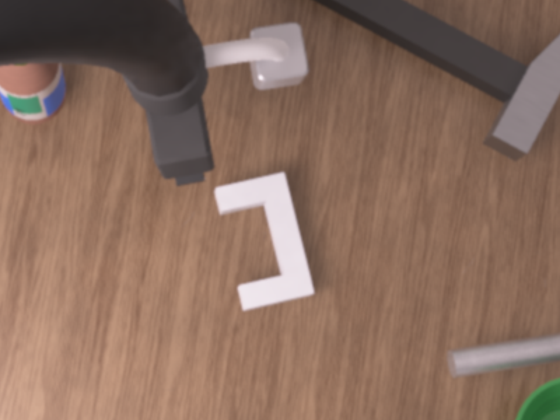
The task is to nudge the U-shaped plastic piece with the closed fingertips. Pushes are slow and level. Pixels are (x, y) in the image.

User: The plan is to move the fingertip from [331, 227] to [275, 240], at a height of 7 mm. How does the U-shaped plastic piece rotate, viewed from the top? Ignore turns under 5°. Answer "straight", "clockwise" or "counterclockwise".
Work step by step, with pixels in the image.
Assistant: In the image, it goes mostly left.
The center of mass is at [271, 240].
The push's line passes through the center of mass.
Pushing left, through the center of mass, slides it with almost no turn.
Answer: straight
